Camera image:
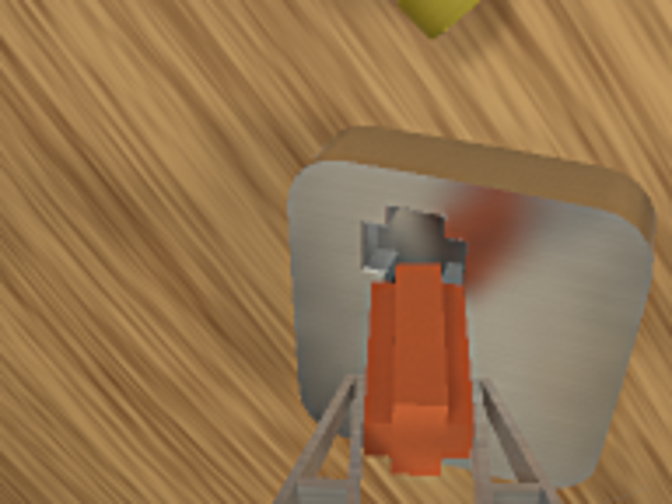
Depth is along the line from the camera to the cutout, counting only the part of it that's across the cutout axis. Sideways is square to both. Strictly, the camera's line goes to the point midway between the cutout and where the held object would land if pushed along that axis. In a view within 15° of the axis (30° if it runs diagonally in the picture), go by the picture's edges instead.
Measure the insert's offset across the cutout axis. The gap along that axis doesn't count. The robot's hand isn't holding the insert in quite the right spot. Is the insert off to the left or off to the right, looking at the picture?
It's off to the right.

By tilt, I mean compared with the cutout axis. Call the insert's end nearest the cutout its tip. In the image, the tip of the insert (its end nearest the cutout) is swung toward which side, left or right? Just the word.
left

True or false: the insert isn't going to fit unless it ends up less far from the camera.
True

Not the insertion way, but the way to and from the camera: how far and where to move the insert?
5.8 mm closer to the camera
